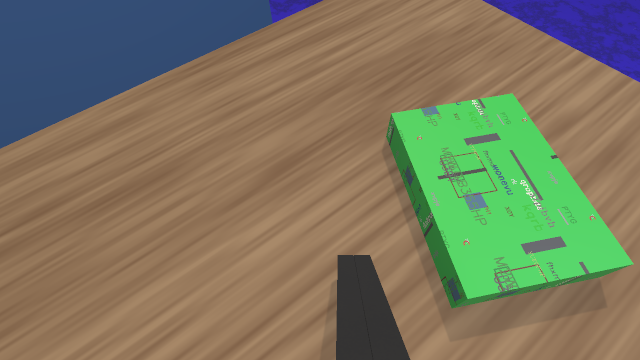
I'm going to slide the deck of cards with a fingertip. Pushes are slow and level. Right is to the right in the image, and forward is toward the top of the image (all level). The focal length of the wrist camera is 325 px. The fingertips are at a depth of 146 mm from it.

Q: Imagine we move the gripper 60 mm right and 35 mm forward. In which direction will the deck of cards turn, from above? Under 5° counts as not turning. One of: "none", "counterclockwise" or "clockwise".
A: none

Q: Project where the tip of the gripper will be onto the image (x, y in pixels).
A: [471, 197]

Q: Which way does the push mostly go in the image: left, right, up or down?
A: right

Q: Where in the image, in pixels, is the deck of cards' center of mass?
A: [485, 187]

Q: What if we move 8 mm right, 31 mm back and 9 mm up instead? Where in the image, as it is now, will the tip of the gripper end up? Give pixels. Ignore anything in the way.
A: [381, 344]

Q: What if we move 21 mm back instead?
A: [356, 318]
